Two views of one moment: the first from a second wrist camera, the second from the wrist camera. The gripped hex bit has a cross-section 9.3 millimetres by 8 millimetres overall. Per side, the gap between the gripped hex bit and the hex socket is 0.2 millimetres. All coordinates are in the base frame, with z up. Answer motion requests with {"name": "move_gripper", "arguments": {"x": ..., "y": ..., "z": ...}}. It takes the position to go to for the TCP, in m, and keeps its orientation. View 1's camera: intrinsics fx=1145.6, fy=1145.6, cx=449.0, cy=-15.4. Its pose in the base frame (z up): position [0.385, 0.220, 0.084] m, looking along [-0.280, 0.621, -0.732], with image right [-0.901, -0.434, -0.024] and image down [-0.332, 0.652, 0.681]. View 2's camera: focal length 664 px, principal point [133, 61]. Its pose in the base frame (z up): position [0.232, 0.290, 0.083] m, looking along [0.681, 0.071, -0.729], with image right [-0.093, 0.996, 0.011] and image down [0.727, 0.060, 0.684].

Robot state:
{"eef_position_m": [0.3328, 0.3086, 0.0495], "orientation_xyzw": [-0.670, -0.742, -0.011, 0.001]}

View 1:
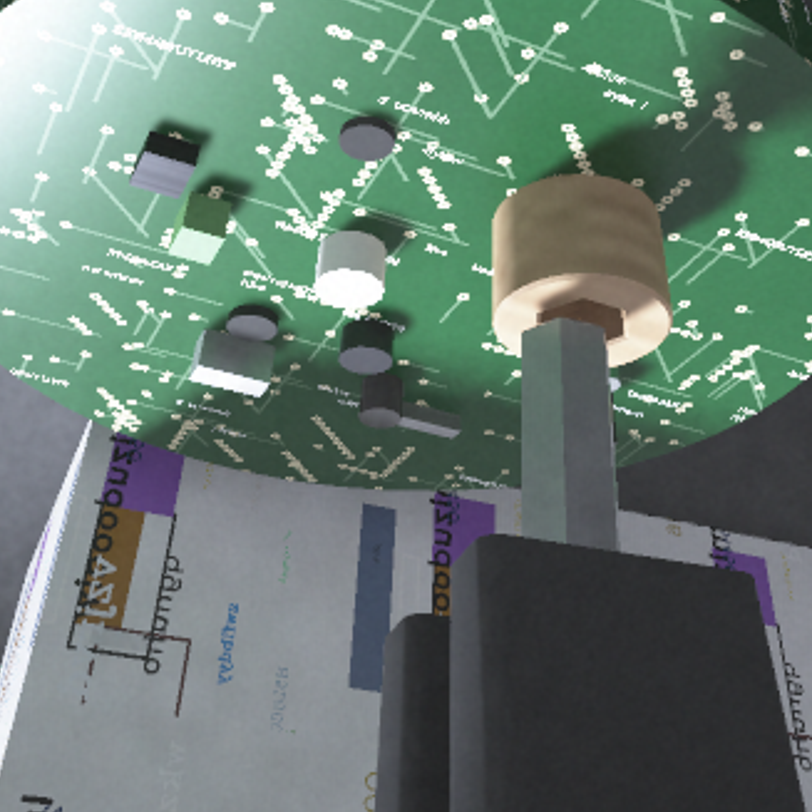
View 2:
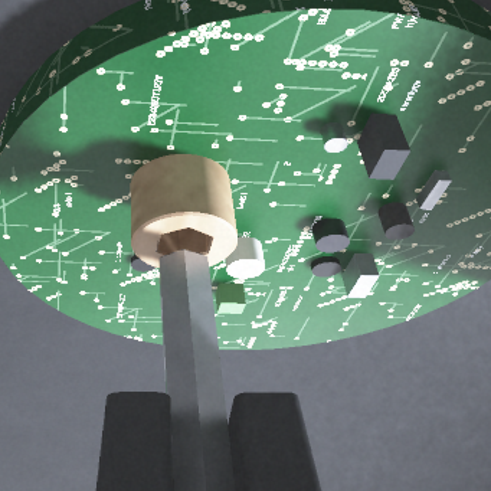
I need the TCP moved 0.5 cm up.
{"name": "move_gripper", "arguments": {"x": 0.3328, "y": 0.3086, "z": 0.0545}}
